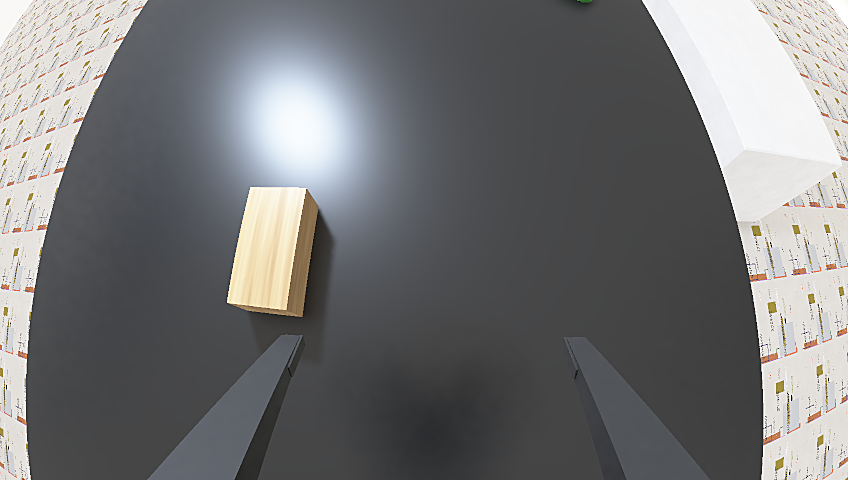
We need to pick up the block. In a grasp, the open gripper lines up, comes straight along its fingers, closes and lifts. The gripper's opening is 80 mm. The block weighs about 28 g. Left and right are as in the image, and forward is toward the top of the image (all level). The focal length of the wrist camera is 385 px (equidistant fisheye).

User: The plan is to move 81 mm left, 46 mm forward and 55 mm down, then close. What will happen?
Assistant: It's held firmly, and lifts cleanly.

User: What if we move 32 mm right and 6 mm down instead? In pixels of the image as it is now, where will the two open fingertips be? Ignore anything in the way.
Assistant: [408, 344] and [641, 335]

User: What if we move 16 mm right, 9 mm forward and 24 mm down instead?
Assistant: [366, 322] and [578, 321]

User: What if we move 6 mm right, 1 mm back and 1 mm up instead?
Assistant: [321, 343] and [580, 343]

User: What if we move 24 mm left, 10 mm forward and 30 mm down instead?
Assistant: [273, 317] and [474, 323]

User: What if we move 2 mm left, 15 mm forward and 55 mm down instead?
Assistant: [339, 315] and [516, 317]

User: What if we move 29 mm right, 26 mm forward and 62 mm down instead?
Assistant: [409, 296] and [573, 294]

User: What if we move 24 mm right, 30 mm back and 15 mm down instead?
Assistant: [386, 431] and [612, 420]

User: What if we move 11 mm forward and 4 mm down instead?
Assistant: [309, 306] and [556, 308]
